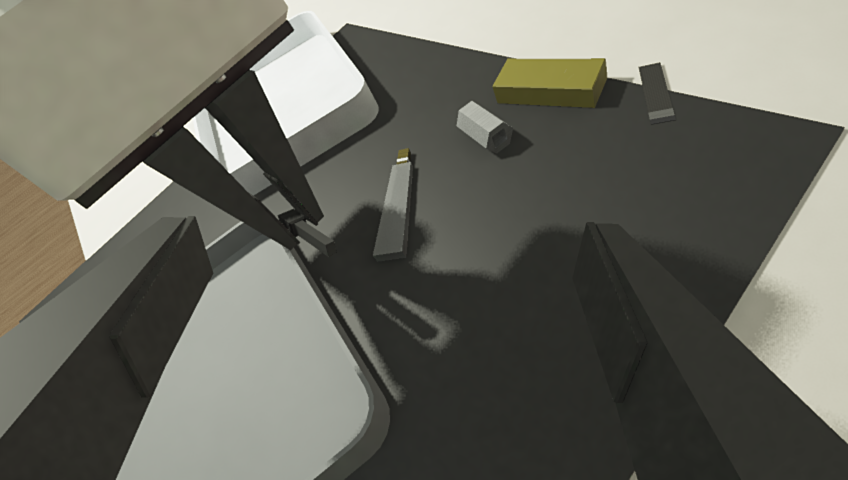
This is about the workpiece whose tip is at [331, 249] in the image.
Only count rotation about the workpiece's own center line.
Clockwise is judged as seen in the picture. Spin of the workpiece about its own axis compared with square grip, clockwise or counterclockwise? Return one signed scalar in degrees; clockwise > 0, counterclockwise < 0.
24
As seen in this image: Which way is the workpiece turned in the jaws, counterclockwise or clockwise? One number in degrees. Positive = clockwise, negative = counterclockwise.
24
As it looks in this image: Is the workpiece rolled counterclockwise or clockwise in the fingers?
clockwise
